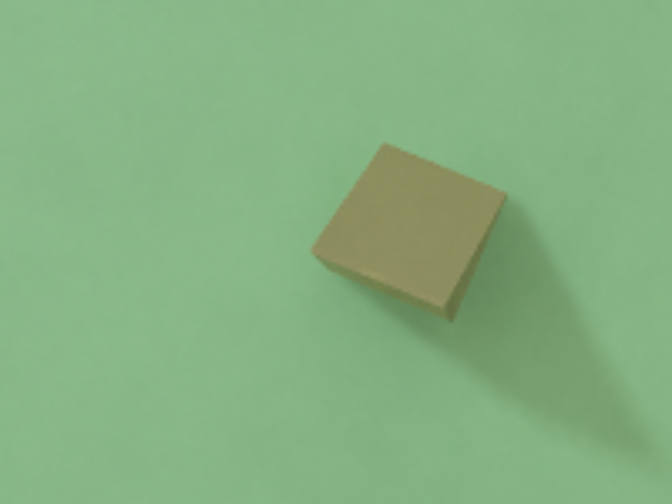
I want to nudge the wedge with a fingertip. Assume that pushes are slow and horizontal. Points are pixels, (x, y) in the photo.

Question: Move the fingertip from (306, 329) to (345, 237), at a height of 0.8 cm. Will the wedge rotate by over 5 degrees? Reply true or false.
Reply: true
